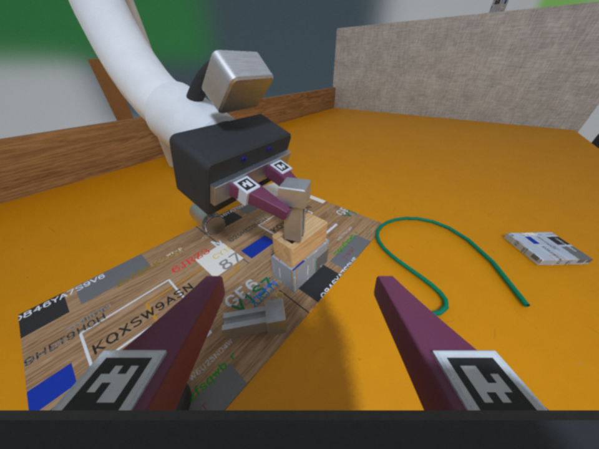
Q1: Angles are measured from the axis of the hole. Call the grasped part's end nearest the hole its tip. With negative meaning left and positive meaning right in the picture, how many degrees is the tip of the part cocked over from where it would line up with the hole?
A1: -2°
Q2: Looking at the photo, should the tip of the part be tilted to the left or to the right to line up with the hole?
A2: To the right.
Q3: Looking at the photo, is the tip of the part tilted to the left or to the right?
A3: To the left.
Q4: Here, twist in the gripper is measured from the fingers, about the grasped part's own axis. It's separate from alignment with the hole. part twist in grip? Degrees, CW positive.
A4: -19°
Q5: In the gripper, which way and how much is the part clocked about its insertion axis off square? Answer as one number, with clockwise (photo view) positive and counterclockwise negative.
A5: -19°
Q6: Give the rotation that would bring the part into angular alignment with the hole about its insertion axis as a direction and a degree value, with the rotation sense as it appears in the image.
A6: clockwise 27 deg
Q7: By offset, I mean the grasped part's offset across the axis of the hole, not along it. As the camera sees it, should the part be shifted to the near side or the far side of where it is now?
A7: the far side
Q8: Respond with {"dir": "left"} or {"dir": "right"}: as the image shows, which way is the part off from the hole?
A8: {"dir": "right"}
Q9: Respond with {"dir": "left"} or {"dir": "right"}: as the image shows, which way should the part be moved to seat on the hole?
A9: {"dir": "left"}
